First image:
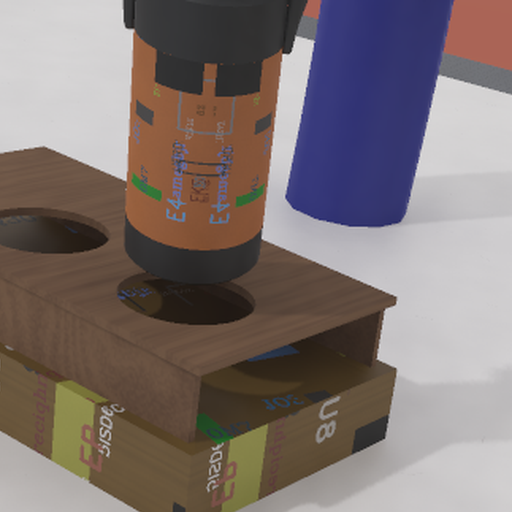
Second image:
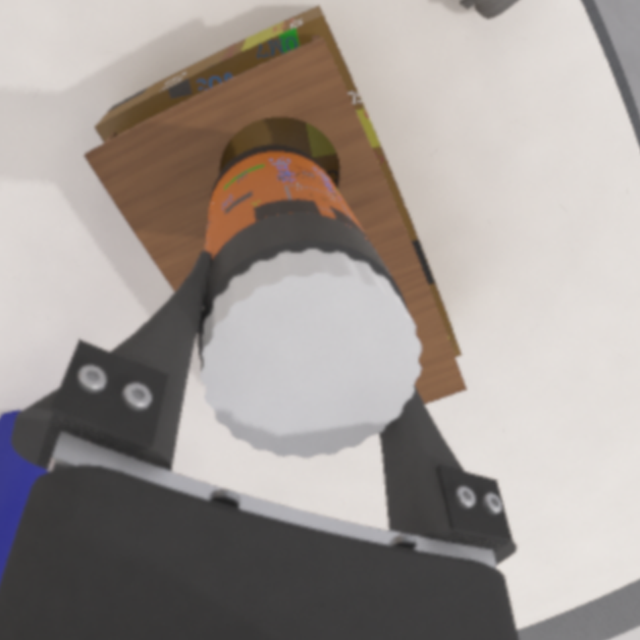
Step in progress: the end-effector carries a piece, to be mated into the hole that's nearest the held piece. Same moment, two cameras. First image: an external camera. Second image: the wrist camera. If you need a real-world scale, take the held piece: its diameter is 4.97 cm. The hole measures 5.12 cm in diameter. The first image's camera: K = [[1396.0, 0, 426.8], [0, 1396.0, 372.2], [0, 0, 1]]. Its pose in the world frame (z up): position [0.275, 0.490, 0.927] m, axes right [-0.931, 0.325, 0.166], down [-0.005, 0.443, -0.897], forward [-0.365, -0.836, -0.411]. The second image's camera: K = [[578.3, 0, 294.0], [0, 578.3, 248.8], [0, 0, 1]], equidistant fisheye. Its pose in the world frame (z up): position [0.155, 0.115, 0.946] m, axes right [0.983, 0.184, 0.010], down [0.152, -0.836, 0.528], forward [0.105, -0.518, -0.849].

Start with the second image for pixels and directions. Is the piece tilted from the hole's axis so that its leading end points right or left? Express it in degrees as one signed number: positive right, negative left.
-5.0
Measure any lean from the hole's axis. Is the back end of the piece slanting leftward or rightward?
It slants rightward.
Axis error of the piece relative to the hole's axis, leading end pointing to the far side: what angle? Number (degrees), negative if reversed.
10.4
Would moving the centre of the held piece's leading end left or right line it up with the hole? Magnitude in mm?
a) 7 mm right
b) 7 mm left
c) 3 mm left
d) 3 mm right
d
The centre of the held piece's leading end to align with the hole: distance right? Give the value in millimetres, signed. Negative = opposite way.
3
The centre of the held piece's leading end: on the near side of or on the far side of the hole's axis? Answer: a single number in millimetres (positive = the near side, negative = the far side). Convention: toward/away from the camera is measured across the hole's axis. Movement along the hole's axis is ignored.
-6
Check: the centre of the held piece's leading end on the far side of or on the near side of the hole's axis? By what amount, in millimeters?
Far side, 6 mm
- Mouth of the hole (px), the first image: (186, 296)
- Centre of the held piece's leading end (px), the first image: (192, 251)
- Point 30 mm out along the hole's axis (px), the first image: (194, 220)
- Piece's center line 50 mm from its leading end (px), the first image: (201, 130)
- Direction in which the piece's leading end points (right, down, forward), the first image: [-0.17, 0.79, 0.58]
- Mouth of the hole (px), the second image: (279, 174)
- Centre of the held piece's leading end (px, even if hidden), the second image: (272, 204)
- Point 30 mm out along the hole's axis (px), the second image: (278, 207)
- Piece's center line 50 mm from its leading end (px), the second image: (283, 250)
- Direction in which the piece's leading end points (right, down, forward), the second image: [-0.11, -0.37, 0.92]
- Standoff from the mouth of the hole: 16 mm
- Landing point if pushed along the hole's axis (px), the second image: (273, 187)
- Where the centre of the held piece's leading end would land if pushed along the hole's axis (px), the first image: (188, 289)
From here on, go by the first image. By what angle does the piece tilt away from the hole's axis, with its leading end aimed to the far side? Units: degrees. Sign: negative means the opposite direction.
11.5
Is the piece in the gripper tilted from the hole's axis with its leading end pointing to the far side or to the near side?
Far side
